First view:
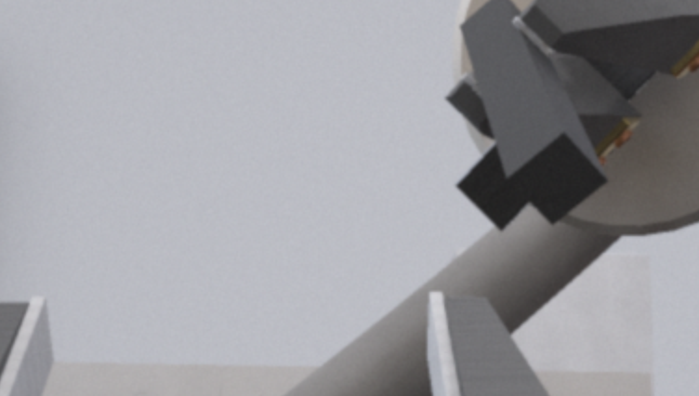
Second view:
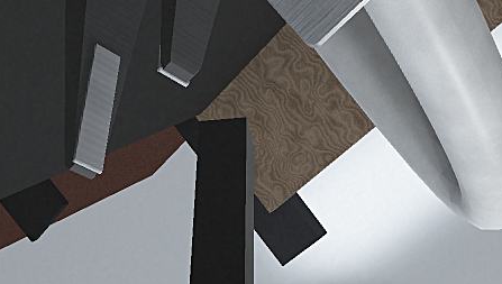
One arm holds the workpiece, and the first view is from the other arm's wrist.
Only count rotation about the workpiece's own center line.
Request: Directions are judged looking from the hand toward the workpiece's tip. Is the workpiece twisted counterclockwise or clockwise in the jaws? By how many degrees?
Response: 8° counterclockwise
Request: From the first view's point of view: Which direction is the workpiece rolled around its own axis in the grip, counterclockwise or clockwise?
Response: clockwise
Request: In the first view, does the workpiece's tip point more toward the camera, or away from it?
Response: toward
